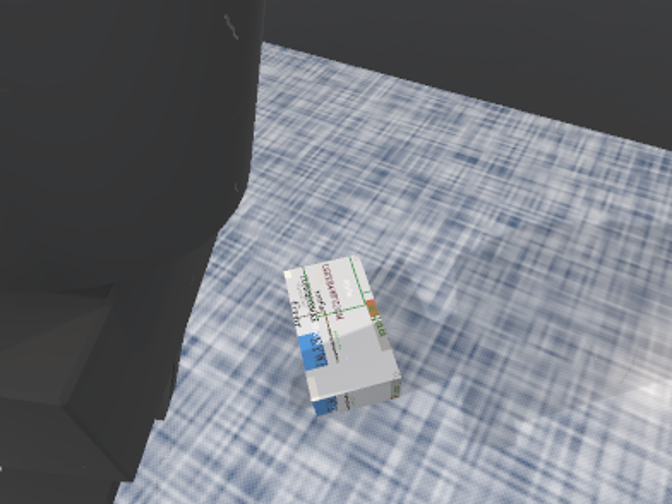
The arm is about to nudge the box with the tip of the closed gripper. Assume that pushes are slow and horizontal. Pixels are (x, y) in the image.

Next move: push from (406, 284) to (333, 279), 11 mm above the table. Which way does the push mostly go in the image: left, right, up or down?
left

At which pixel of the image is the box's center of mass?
(339, 331)

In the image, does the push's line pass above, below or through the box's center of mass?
Above it

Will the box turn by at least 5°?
Yes.
